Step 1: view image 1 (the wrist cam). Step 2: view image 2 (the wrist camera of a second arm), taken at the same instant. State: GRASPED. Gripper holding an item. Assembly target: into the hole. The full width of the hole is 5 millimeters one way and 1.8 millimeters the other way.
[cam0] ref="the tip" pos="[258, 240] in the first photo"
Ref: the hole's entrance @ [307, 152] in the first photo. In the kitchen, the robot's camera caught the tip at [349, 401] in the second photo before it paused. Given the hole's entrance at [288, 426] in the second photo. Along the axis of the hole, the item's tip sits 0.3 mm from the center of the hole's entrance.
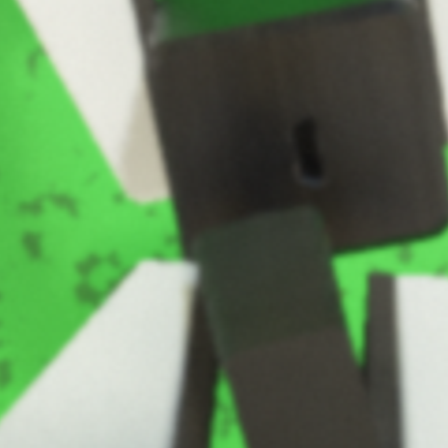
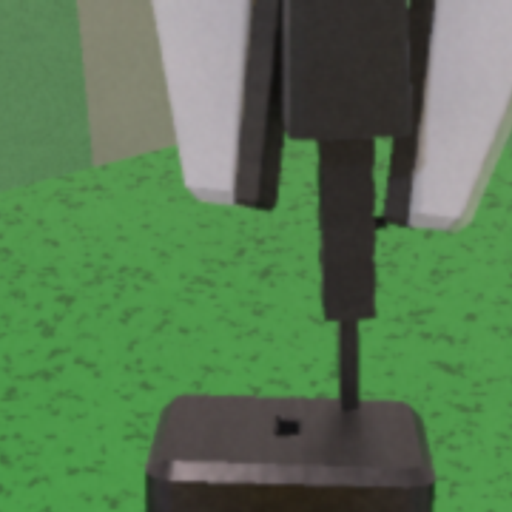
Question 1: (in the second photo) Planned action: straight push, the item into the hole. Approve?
No. Swing the item's tail end 3 degrees right and 3 degrees away from the camera, pivoting on its tip. Twist it 3 degrees clockwise, as seen from its tail end. Move the item 4.8 mm left and 6.2 mm towards the camera. Then push it straight in.
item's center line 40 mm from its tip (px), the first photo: [296, 387]
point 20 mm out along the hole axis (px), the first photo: [315, 221]
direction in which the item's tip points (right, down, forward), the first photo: [-0.09, -0.24, 0.97]
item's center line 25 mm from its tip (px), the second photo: [344, 79]
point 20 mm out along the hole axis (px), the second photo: [295, 161]
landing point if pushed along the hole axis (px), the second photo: [349, 405]
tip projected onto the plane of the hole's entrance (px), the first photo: [258, 239]

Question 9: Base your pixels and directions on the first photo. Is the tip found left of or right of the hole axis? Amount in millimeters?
left, 3.8 mm

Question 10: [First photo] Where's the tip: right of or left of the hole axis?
left
